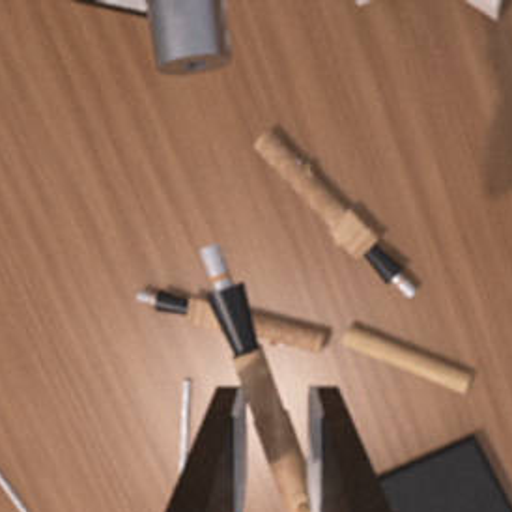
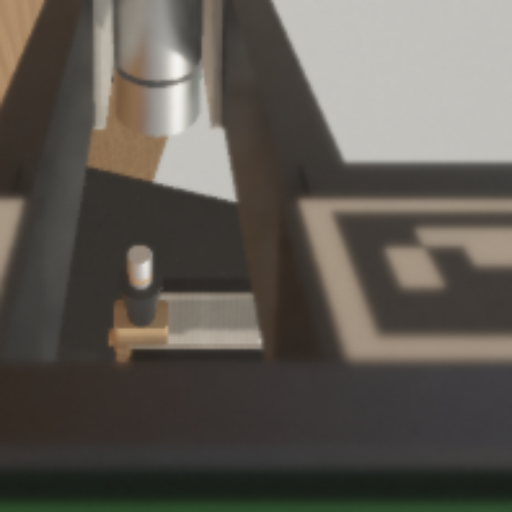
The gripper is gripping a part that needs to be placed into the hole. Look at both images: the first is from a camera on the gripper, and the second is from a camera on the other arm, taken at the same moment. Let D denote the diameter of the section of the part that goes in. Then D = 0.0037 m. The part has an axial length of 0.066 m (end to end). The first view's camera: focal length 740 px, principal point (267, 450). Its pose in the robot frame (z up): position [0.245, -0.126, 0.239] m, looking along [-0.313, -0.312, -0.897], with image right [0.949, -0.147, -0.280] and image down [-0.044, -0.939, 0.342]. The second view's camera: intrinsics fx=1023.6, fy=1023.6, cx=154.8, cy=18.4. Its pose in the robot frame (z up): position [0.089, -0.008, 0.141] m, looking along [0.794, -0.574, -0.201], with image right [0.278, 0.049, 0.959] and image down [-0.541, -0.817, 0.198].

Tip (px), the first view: (209, 246)
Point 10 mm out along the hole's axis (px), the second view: (157, 160)
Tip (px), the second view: (139, 254)
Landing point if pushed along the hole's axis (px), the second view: (137, 118)

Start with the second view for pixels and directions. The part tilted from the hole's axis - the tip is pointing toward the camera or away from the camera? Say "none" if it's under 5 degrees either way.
Toward

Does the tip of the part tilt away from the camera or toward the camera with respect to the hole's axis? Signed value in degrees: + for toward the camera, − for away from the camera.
+12
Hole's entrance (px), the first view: (194, 65)
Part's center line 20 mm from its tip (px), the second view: (141, 315)
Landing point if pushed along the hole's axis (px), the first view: (183, 71)

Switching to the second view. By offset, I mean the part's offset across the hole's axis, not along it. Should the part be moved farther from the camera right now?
Yes

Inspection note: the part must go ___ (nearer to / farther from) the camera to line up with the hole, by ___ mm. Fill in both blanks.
Farther from, 2.1 mm

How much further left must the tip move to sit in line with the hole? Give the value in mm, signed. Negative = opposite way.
-2.9
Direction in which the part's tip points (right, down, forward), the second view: [0.00, -0.69, -0.72]

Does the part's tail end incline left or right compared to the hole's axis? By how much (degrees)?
0 degrees

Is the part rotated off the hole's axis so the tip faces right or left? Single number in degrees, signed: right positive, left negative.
0
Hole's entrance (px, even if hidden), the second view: (157, 108)
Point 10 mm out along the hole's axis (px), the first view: (203, 132)
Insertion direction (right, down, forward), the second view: [0.00, -0.83, -0.56]
